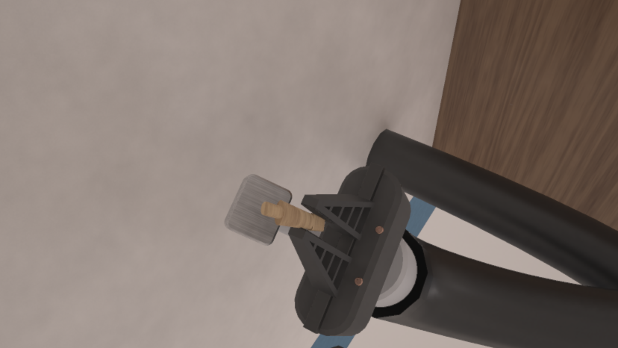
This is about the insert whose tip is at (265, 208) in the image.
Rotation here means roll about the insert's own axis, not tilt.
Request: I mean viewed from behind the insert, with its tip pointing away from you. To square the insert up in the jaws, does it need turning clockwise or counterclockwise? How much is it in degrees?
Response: Counterclockwise, 14°

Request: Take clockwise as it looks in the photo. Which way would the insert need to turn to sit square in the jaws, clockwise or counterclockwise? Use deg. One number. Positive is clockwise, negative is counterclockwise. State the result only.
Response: 14
